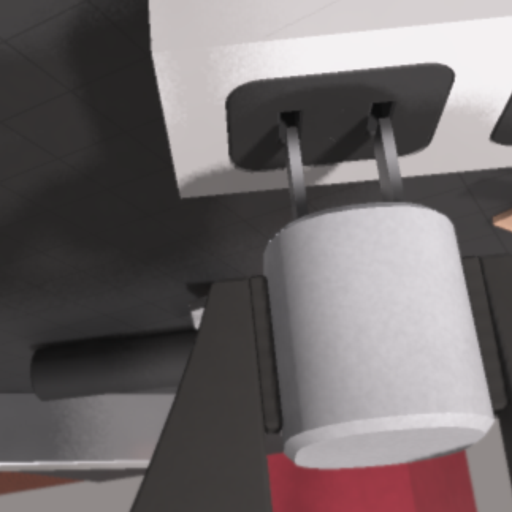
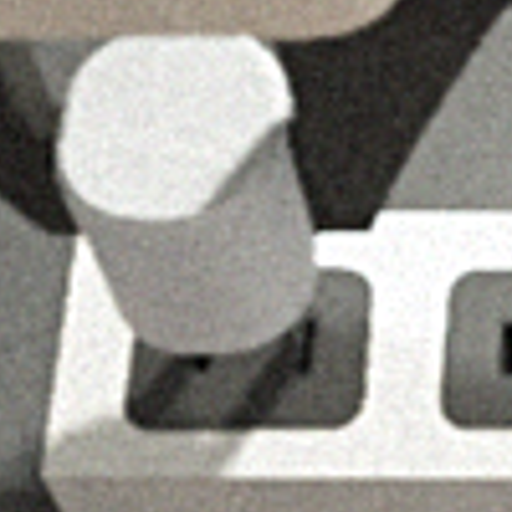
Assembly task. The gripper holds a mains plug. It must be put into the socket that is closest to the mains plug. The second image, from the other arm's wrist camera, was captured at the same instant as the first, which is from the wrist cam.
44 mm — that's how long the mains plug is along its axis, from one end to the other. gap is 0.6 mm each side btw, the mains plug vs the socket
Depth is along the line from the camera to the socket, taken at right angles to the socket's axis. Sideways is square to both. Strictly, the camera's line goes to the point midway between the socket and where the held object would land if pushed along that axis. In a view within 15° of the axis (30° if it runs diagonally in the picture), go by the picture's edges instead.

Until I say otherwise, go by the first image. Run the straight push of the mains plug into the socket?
Yes. It's lined up and straight, so guide it straight in.
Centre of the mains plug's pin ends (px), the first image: (335,132)
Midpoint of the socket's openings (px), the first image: (334,123)
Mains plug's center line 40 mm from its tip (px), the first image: (379,413)
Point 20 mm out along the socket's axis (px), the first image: (354,252)
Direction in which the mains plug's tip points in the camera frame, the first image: [-0.07, -0.92, 0.38]
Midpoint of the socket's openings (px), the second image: (250,347)
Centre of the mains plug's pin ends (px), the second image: (246,339)
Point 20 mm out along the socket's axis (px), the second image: (217,258)
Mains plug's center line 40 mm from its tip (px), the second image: (177,145)
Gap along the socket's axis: 2 mm
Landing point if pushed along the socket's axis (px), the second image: (249,346)
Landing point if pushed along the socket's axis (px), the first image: (333,122)
